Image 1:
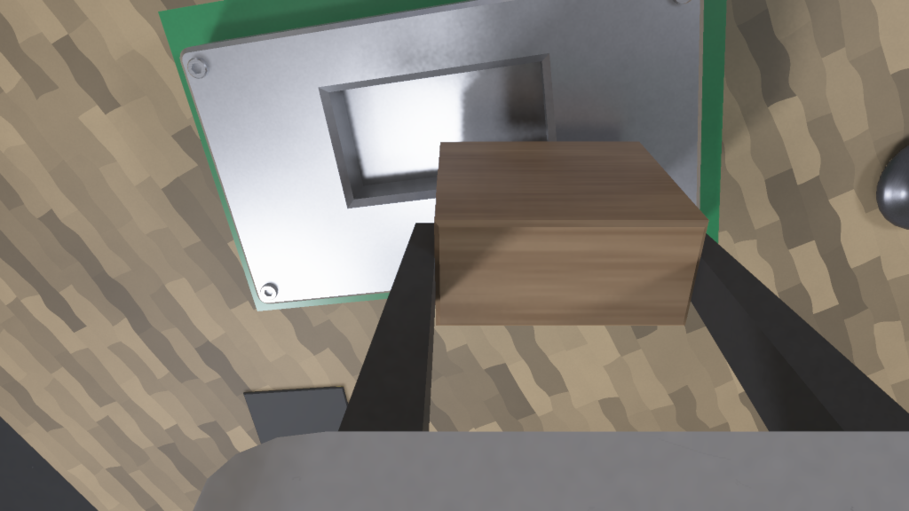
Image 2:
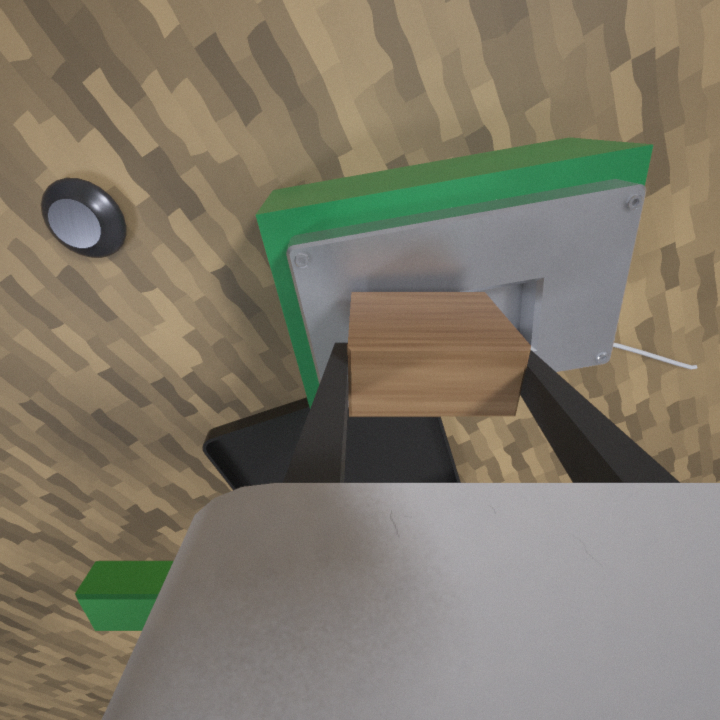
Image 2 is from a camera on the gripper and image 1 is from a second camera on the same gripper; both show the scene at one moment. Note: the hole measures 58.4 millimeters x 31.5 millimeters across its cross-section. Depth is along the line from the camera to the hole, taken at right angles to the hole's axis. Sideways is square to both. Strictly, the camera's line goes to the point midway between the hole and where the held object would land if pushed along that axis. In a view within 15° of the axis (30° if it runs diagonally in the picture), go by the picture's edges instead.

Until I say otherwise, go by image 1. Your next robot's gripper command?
Swing the gripped component's back end 4.8° left and 3.0° toward the camera, pivoting on its leading end. Twist it 8.8° counterclockwise, as seen from its back end. Move the gripped component 26.9 mm left and 7.5 mm toward the camera. Then slide it straight in.
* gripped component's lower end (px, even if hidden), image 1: x=536, y=183
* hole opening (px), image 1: x=441, y=136
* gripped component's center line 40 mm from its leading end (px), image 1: x=559, y=255
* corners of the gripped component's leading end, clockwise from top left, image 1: x=443, y=143, x=633, y=143, x=622, y=220, x=444, y=220
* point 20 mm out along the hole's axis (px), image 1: x=433, y=156
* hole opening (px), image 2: x=469, y=328
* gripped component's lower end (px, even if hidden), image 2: x=415, y=320
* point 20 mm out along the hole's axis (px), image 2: x=484, y=351
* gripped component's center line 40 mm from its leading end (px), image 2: x=431, y=369
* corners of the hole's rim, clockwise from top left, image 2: x=399, y=306, x=539, y=282, x=533, y=347, x=406, y=369
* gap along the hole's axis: 10.1 mm
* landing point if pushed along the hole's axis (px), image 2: x=411, y=309
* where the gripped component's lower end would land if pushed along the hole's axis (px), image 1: x=534, y=172

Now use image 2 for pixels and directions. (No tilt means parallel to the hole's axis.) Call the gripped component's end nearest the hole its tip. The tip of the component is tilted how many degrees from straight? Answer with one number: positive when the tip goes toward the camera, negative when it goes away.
-5.2°

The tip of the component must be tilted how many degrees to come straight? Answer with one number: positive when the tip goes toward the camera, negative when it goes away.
+5.2°
